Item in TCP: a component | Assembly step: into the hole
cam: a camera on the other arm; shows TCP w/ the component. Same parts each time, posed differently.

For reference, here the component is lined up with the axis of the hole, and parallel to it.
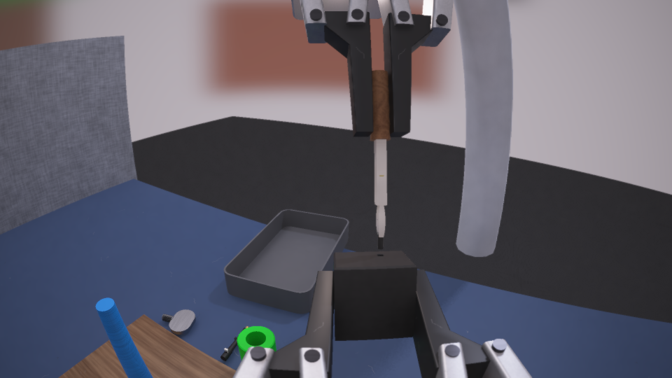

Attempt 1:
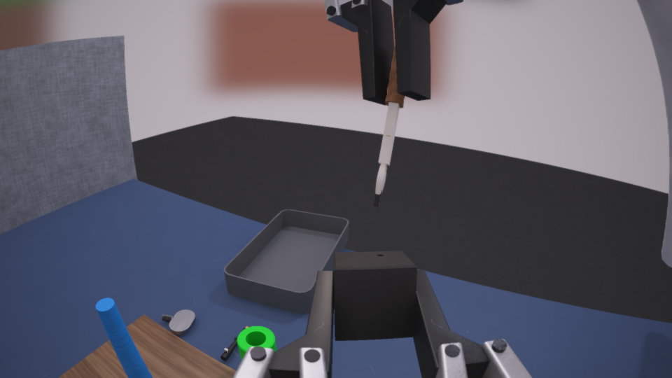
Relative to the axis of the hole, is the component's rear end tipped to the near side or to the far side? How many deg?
Far side, 3 degrees
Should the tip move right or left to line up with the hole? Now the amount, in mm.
Right, 2 mm
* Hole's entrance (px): [380, 255]

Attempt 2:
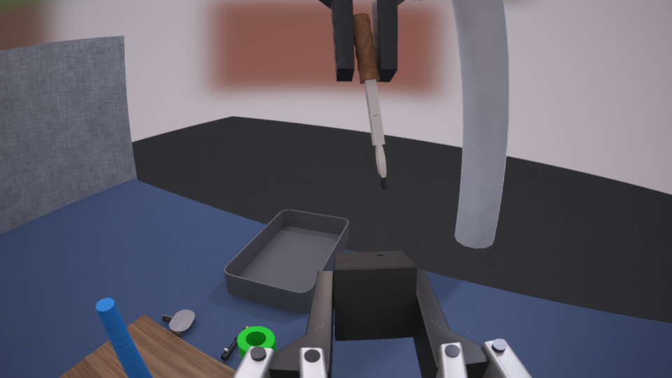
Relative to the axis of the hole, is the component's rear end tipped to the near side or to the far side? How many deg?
Near side, 5 degrees
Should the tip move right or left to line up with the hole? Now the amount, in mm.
Left, 1 mm
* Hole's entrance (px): [380, 255]

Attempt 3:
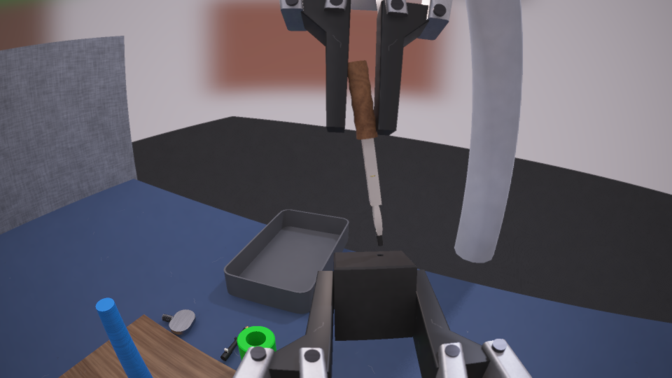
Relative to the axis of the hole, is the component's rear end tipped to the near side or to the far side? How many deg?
Near side, 14 degrees
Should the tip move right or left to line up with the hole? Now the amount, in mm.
0 mm
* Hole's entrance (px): [380, 255]

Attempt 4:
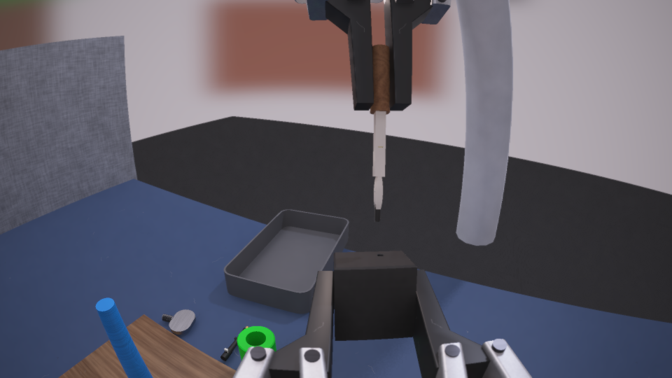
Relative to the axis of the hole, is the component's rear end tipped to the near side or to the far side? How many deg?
0 degrees
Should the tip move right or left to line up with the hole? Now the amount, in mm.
Right, 1 mm
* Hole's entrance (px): [380, 255]

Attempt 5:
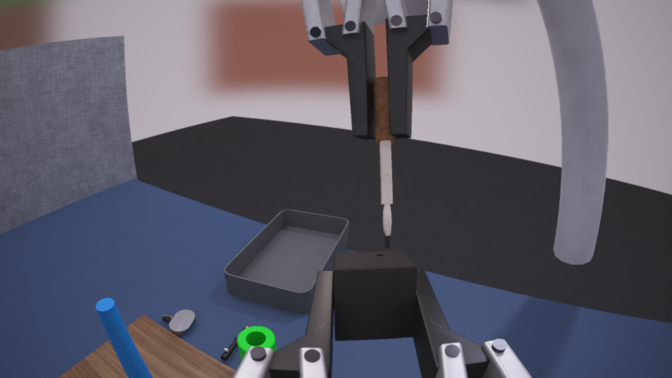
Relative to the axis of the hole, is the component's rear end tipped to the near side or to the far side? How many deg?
Far side, 7 degrees
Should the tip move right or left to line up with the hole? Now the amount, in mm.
Left, 3 mm
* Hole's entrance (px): [380, 255]

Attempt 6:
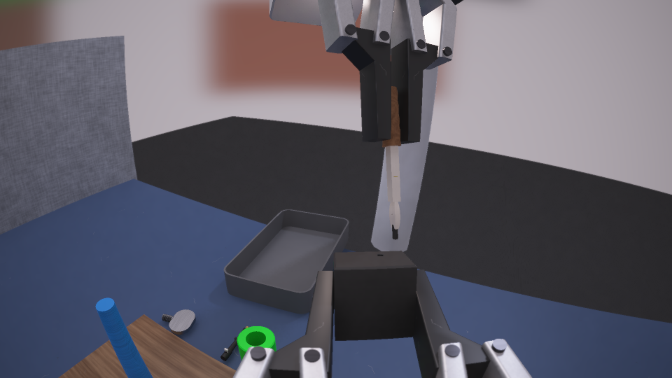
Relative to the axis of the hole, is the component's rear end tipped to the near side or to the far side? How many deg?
0 degrees
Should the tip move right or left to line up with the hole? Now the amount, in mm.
Left, 6 mm
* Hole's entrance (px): [380, 255]

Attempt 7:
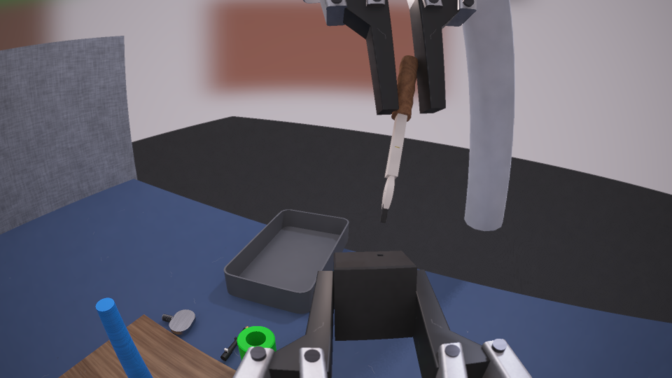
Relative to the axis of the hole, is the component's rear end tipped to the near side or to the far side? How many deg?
Far side, 14 degrees
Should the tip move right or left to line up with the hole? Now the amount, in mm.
Left, 1 mm
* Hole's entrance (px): [380, 255]
